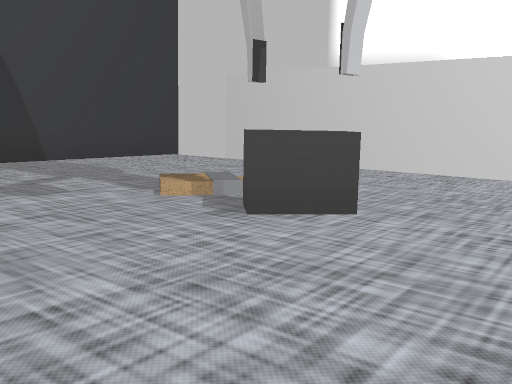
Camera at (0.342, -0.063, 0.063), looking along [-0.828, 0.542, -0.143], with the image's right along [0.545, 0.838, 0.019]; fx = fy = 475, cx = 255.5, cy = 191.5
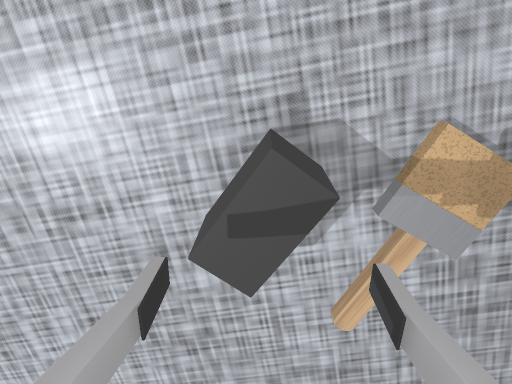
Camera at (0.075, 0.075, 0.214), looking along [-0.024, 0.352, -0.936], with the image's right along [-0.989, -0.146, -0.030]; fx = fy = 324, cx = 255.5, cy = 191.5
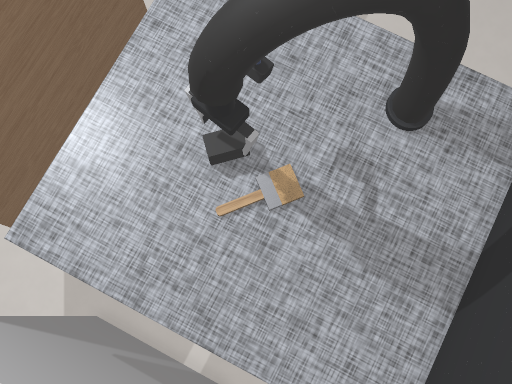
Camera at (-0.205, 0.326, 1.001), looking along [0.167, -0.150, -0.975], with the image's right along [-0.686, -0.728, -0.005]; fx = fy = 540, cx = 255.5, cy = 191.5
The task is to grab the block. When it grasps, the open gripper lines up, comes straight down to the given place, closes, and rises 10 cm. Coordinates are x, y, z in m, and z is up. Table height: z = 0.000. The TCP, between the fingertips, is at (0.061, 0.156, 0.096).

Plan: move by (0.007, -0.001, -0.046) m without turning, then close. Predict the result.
It's held firmly, and lifts cleanly.

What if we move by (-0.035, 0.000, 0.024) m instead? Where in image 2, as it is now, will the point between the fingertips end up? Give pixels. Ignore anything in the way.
(364, 325)

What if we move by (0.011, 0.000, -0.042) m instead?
(248, 226)

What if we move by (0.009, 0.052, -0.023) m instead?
(237, 326)

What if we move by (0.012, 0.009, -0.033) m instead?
(244, 248)

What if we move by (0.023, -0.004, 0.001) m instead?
(216, 260)

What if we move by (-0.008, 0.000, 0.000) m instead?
(287, 276)

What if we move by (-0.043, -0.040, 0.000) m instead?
(393, 203)

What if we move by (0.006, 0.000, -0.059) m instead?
(257, 214)
